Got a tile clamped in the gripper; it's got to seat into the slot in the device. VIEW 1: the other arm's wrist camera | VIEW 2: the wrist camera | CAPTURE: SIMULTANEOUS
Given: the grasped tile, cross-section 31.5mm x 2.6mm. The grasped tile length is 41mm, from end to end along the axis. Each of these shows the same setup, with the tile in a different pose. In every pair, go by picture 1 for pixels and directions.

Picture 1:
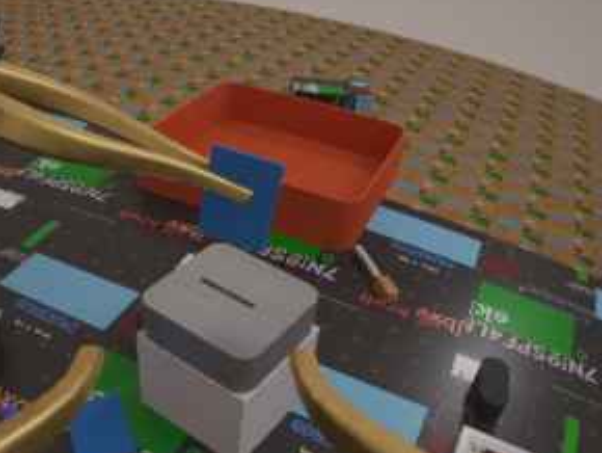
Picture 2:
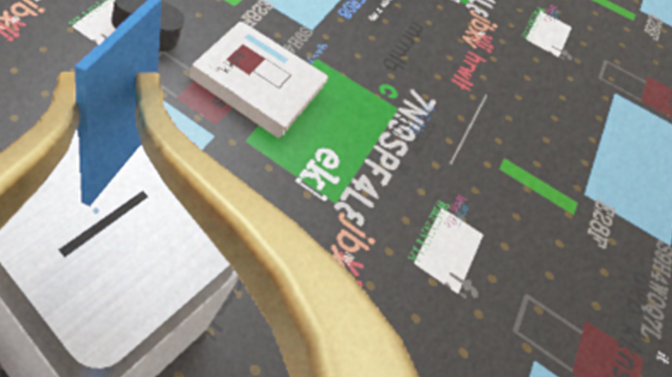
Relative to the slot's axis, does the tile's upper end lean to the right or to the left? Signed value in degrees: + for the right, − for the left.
8
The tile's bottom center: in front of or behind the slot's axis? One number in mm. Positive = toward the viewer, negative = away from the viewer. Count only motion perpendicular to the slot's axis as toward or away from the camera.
0.0
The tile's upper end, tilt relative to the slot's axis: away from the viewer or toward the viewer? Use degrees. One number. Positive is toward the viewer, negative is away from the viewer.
-10
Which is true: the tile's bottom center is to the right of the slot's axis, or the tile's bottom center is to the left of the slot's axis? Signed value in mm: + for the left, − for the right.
0.1
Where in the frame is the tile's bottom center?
(229, 241)

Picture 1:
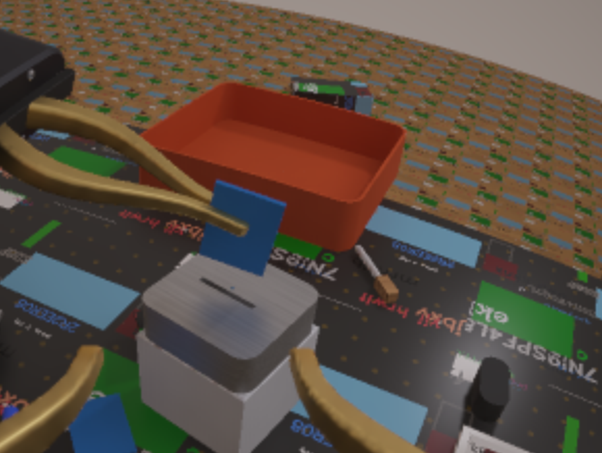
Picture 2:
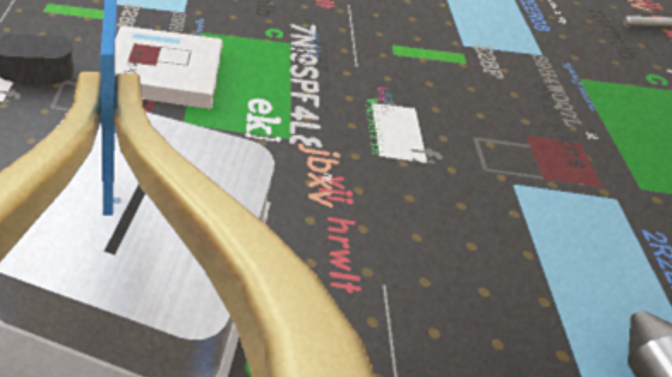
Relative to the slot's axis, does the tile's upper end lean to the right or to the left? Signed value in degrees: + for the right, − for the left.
9
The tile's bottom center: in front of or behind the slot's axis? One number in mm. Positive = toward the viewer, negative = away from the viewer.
-6.0
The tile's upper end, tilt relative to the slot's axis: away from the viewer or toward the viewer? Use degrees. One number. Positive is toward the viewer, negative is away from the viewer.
2
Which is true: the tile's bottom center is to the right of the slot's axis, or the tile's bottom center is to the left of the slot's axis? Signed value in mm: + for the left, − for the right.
-1.2
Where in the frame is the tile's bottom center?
(231, 264)

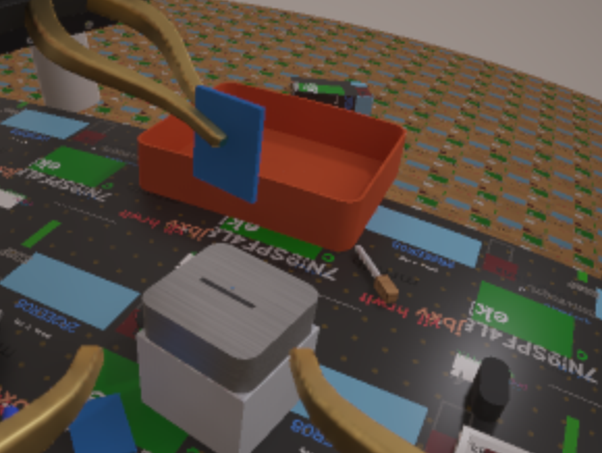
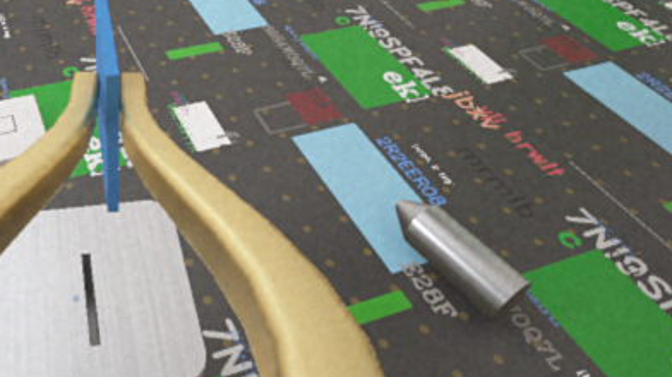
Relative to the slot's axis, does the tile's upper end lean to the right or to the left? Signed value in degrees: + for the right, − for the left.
1
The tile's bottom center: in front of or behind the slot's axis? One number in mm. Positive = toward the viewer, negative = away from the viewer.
3.9
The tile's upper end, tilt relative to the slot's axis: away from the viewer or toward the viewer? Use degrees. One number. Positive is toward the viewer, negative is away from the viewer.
0
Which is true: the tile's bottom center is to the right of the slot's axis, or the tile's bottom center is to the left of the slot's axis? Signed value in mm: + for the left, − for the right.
3.9
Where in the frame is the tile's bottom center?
(223, 188)

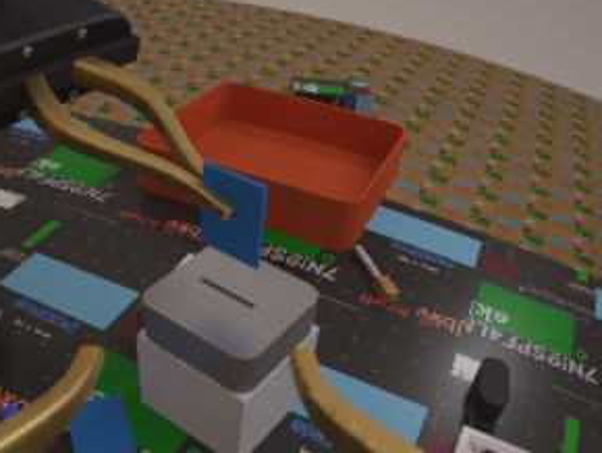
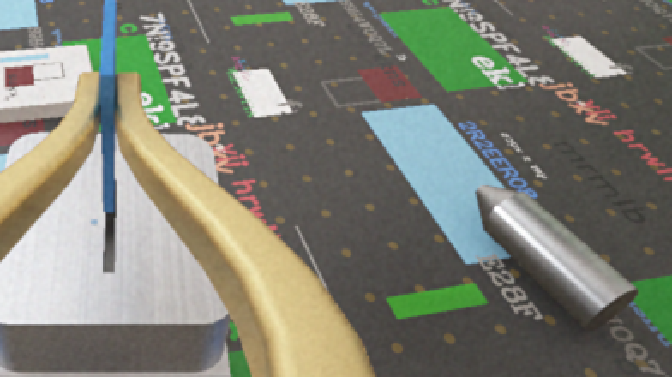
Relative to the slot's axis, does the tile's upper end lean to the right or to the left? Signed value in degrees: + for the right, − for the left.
0
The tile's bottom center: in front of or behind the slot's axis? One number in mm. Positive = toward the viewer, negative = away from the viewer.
0.0
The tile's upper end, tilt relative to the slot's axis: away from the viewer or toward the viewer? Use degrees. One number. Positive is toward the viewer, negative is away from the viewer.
0
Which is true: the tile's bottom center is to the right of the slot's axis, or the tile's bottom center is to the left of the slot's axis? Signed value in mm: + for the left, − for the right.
0.0
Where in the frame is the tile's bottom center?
(229, 254)

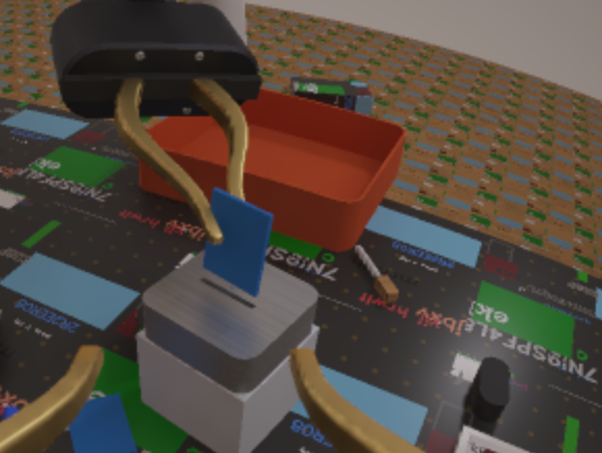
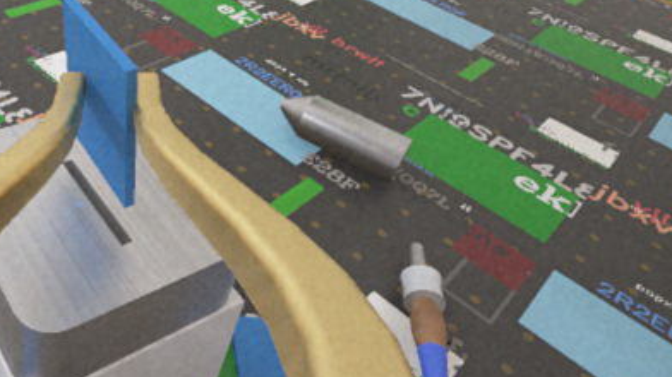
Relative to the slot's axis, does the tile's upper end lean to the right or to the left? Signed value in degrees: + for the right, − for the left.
5
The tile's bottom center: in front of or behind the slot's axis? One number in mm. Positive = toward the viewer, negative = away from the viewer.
2.9
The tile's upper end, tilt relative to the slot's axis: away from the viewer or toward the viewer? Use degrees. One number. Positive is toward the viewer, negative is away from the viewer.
-6
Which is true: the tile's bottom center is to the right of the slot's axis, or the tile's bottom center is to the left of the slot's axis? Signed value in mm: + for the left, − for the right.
-1.0
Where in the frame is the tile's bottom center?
(229, 281)
